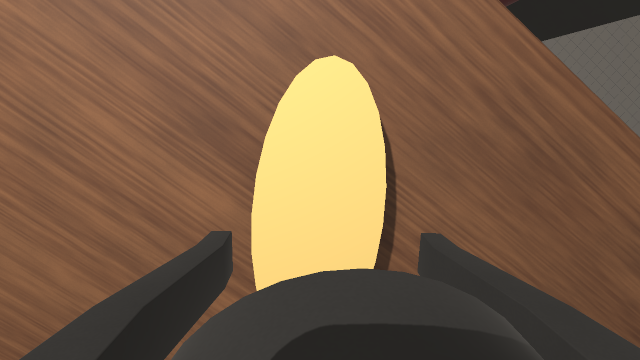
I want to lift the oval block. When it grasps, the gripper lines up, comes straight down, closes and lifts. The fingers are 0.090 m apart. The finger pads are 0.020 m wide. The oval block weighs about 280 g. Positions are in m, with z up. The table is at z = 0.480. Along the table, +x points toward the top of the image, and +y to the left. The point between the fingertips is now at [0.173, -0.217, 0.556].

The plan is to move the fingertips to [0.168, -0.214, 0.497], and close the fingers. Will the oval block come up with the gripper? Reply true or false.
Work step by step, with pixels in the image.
Open fingertips: [247, 220] and [385, 221]
Their height above the table: 0.017 m
Way in: clear.
The fingers overlap it by 0.006 m from their tips.
Width at the pads: 0.083 m
Once gripped, the pads press on it head-on.
Weight: about 280 g
Center of mass: [317, 214], 0.003 m horizontally from the middle of where it's gripped
The pads can hold that.
Answer: true
